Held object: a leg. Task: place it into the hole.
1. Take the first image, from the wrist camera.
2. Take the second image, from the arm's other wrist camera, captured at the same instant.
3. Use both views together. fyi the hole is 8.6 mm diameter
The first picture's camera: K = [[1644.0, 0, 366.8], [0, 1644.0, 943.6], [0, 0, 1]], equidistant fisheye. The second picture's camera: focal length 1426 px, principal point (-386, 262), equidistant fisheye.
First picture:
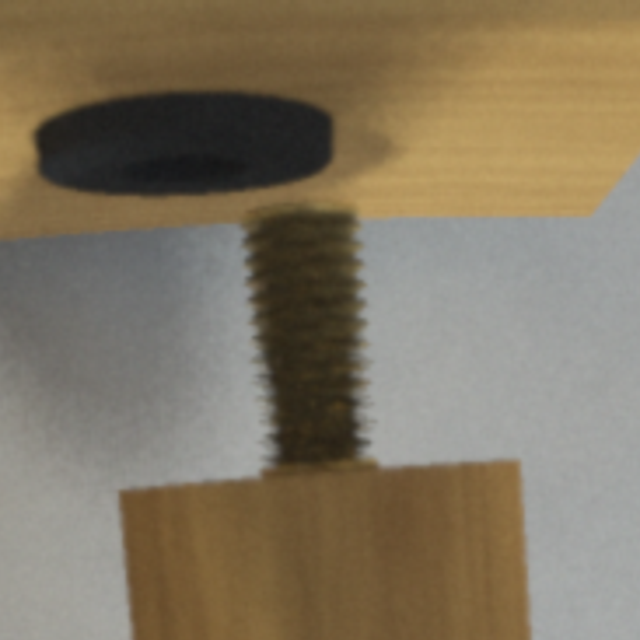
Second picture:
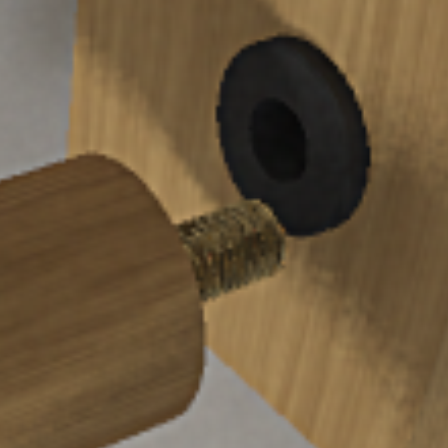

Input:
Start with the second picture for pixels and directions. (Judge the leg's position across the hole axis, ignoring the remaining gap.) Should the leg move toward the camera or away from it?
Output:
toward

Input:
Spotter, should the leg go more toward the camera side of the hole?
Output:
Yes

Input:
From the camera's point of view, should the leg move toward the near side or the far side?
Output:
Toward the near side.

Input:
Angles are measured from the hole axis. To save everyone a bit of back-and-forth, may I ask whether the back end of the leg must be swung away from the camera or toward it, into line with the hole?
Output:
Toward

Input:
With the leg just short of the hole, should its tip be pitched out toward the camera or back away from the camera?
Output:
Back away from the camera

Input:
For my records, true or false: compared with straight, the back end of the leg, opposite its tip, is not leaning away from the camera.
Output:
False

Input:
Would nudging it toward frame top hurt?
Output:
No

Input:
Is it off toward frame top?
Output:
No

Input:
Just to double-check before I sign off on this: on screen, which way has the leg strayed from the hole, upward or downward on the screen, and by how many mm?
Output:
Downward, 8.2 mm
